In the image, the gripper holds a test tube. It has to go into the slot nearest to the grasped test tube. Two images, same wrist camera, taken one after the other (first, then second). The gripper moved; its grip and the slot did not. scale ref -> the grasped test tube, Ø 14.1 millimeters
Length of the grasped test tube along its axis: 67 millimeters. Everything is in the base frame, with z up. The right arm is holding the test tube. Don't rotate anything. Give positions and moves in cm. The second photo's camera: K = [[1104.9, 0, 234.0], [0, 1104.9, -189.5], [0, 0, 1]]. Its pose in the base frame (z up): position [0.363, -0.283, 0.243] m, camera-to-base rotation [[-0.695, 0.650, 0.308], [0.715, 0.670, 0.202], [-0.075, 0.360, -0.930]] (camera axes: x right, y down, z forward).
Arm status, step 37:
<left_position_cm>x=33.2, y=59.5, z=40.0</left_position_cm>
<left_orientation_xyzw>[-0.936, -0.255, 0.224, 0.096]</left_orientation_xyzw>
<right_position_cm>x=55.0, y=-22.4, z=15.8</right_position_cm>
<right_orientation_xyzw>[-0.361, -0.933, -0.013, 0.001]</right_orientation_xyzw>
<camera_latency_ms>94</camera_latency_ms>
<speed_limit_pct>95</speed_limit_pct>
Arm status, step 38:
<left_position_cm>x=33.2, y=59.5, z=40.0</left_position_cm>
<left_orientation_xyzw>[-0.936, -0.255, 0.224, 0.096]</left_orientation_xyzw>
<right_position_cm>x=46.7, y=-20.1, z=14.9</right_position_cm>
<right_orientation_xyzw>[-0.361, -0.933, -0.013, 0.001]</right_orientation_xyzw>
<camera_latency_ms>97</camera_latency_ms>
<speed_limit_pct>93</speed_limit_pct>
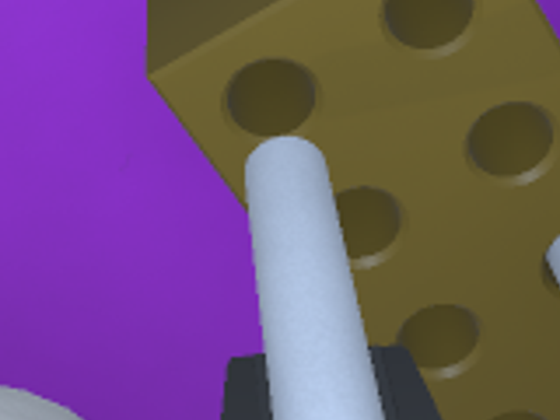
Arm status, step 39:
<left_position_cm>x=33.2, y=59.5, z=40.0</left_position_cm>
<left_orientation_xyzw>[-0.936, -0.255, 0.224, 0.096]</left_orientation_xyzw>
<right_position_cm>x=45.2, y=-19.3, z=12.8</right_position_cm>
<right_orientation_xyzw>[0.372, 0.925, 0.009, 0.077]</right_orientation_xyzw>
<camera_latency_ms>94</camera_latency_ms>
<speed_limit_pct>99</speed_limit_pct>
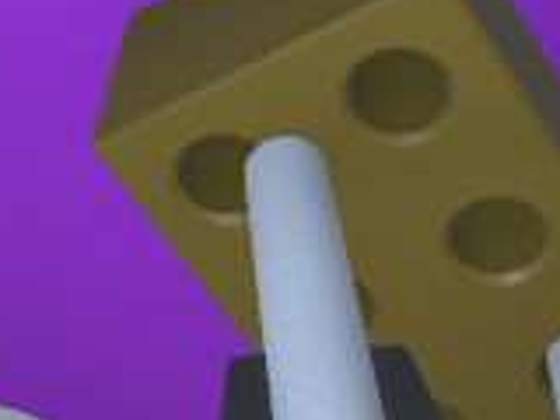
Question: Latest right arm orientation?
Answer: [0.372, 0.925, 0.009, 0.077]
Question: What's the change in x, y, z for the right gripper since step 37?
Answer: x=-9.8, y=3.1, z=-3.0
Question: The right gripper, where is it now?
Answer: x=45.2, y=-19.3, z=12.8
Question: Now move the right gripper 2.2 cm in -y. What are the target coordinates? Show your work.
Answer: Now at x=45.2, y=-19.3, z=12.8
Move by x=0.0, y=-2.2, z=0.0
x: 45.2 + 0.0 = 45.2
y: -19.3 - 2.2 = -21.5
z: 12.8 + 0.0 = 12.8
Final answer: x=45.2, y=-21.5, z=12.8
